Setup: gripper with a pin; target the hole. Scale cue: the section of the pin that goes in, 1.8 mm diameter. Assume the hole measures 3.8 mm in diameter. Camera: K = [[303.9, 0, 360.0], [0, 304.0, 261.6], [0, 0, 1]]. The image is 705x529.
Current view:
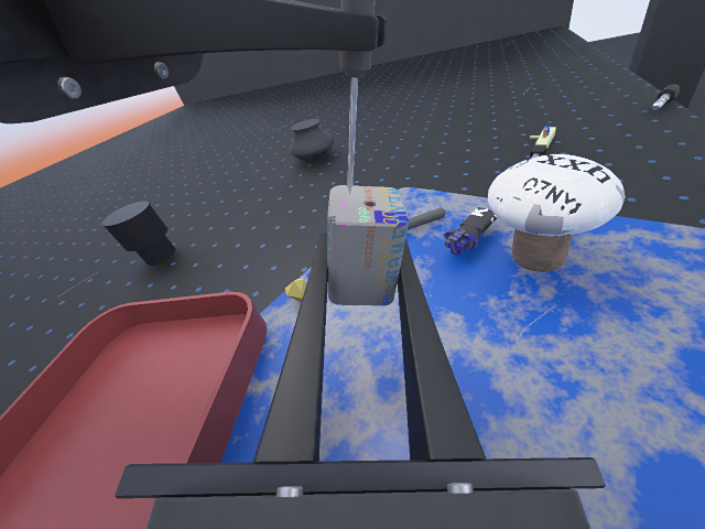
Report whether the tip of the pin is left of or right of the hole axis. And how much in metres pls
0.0071 m left

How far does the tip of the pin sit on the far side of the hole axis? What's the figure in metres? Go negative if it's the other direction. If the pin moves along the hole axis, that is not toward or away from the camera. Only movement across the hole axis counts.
+0.0010

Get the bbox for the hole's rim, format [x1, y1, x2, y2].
[364, 200, 375, 205]

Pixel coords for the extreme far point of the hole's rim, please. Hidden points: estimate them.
(370, 200)

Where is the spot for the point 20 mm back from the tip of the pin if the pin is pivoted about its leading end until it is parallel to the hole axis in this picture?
(352, 131)

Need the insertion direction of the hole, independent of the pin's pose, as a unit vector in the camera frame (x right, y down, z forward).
[-0.06, 0.77, 0.64]

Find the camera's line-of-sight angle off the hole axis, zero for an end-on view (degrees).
61.3

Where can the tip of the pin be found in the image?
(349, 193)

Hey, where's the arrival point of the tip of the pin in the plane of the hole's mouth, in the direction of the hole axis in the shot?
(349, 200)

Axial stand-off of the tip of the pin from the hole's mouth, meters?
0.0024 m

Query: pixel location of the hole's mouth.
(370, 203)

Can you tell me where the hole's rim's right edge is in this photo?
(375, 203)

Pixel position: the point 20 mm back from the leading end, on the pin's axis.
(352, 131)
